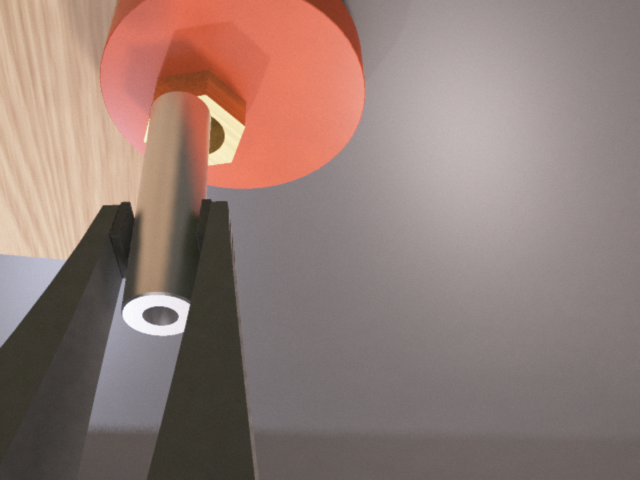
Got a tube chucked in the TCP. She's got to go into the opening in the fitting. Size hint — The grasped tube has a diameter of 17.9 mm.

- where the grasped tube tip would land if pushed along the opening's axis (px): [184, 91]
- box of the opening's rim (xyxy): [162, 110, 224, 156]
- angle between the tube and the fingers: 10°
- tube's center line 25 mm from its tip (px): [175, 173]

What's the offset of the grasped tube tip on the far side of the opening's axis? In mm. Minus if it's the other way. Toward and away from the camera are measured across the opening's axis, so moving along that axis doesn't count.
-17.4

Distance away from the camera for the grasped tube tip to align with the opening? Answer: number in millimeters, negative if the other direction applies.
17.4
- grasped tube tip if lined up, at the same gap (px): [191, 158]
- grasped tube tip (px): [181, 115]

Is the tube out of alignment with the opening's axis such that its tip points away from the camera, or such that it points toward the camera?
away

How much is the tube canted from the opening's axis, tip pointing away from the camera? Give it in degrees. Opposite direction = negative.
2

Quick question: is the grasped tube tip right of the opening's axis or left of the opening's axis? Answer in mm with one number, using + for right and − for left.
-4.8
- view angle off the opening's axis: 43°

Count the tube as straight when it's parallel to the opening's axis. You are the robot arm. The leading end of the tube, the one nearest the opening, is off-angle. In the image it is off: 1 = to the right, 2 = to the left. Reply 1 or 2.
2

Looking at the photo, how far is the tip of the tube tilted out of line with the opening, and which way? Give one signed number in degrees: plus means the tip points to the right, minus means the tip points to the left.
-2°
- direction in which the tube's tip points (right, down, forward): [-0.07, -0.77, 0.64]
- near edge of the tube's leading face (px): [183, 91]
